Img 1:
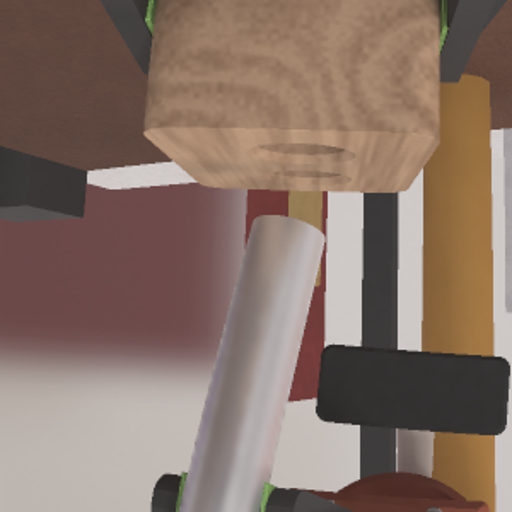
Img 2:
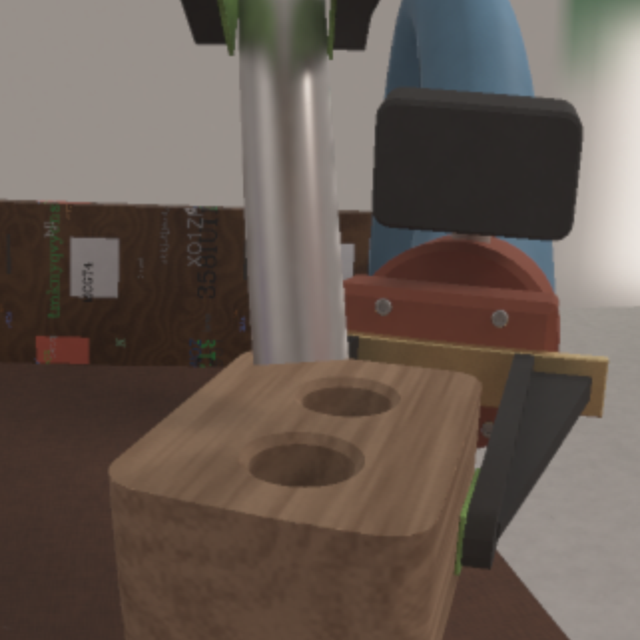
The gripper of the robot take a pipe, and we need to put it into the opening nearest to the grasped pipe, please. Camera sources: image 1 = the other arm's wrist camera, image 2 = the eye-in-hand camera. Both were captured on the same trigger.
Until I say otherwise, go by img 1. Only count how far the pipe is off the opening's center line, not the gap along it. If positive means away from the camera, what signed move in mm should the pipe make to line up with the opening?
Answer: +7 mm
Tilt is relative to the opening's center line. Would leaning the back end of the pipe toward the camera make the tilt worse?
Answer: Yes
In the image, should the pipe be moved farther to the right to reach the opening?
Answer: Yes
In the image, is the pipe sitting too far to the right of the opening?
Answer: No
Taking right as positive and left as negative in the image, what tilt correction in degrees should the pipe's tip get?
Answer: -11.8°
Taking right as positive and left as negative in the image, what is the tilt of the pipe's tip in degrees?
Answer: 11.8°
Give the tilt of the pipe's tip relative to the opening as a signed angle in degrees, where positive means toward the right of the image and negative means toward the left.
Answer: +11.8°
